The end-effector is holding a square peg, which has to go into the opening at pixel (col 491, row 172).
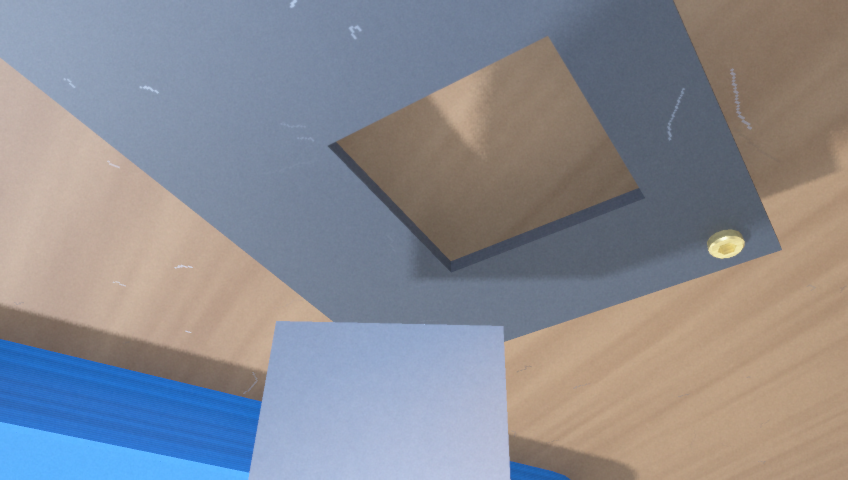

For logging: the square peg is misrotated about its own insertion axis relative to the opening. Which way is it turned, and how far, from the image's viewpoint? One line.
clockwise 32.2 degrees
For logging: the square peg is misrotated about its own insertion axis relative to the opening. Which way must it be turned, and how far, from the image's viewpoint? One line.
counterclockwise 32.2 degrees
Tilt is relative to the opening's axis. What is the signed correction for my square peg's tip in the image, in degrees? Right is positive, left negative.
-1.6°
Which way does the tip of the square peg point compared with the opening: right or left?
Right
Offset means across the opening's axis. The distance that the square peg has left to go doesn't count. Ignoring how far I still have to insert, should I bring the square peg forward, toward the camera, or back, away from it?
I should bring it forward.
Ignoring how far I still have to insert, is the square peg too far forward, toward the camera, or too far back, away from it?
It's too far back.
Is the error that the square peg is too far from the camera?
Yes
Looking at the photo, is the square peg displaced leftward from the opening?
Yes
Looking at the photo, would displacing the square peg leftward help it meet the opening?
No
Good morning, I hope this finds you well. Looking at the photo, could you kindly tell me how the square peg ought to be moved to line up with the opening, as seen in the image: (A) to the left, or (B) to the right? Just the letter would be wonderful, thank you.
B
